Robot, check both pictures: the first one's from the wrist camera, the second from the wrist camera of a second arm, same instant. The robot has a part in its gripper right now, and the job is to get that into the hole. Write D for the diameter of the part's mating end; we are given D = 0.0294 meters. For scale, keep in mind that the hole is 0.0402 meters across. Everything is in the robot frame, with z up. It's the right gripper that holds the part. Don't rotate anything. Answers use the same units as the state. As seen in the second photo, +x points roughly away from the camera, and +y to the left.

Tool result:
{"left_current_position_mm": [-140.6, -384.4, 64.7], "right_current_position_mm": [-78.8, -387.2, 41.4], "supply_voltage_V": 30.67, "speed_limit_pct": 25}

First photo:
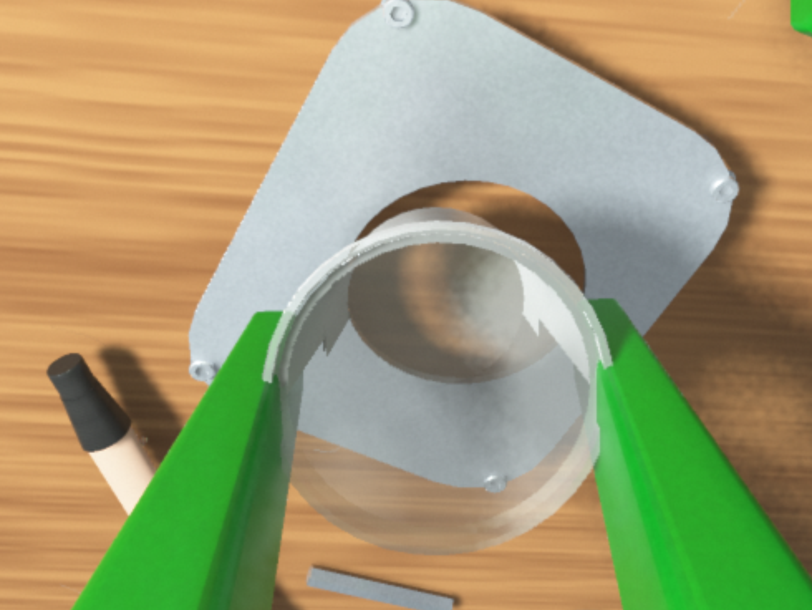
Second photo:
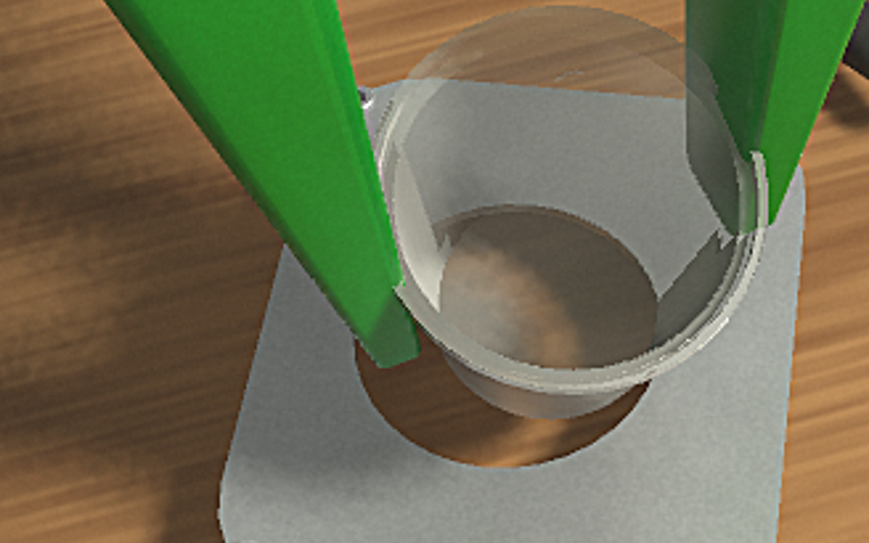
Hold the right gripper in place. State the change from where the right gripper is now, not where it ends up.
[0.0, 0.0, 0.0]
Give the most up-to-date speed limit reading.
25%
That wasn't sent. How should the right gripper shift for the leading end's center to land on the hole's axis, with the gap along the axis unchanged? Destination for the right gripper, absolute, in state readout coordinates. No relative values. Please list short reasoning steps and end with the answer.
Now at [-78.8, -387.2, 41.4]
Move by [1.3, 5.6, 0.0]
x: -78.8 + 1.3 = -77.5
y: -387.2 + 5.6 = -381.6
z: 41.4 + 0.0 = 41.4
Final answer: [-77.5, -381.6, 41.4]
